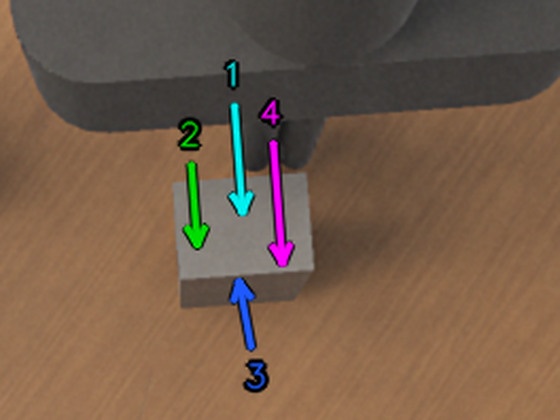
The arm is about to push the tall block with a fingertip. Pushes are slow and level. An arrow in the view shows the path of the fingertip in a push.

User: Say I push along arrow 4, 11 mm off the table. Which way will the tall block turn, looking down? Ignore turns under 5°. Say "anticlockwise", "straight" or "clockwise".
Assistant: clockwise
